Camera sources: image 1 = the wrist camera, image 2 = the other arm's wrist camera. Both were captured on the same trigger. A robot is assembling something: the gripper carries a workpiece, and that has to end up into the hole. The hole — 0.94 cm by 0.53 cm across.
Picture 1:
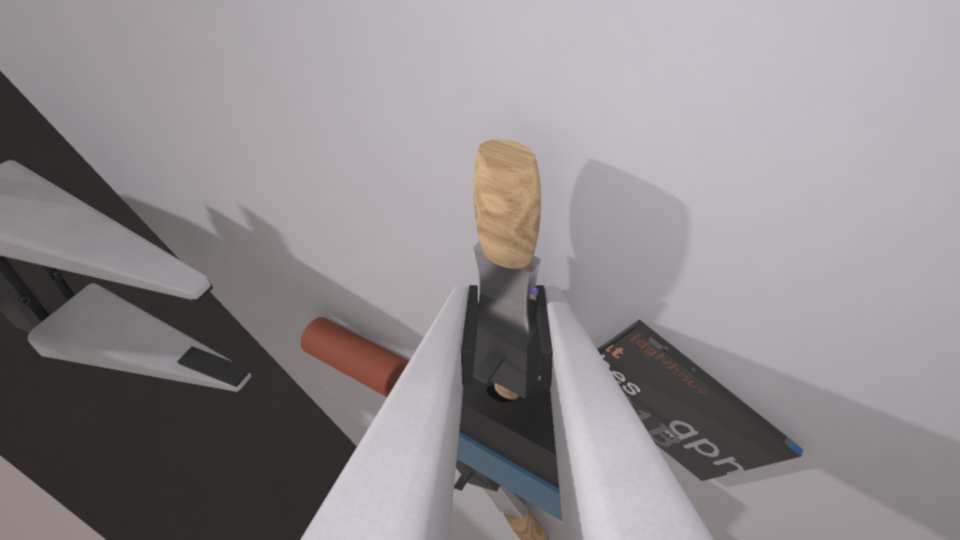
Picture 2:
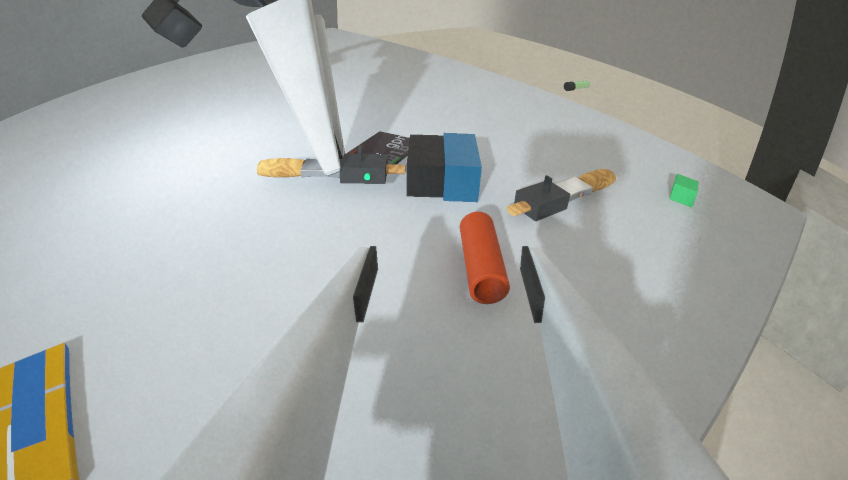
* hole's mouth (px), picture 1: (499, 393)
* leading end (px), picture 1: (507, 391)
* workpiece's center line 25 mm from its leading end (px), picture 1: (506, 347)
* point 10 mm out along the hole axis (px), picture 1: (498, 377)
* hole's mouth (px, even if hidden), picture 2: (407, 169)
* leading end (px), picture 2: (405, 169)
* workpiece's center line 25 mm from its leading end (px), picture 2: (365, 168)
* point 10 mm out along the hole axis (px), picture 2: (391, 168)
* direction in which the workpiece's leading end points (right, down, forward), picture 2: [1.00, 0.03, 0.00]
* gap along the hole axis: 1.6 mm
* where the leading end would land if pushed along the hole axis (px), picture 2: (407, 169)
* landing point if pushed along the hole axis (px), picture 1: (507, 393)

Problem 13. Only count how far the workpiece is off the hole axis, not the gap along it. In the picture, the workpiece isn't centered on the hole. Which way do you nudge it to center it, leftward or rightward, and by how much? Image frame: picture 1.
Leftward, 2.7 mm

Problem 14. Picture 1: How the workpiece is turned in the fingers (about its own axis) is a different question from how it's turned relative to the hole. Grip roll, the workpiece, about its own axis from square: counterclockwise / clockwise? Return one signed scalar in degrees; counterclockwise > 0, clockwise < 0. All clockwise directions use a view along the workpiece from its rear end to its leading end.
-30

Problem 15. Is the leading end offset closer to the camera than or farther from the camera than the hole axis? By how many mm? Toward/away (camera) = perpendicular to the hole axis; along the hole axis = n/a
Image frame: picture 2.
2.7 mm farther

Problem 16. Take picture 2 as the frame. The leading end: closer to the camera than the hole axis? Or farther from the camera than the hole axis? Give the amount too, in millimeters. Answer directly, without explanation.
2.7 mm farther

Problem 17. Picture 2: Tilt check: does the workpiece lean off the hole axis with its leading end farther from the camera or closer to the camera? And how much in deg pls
0 degrees
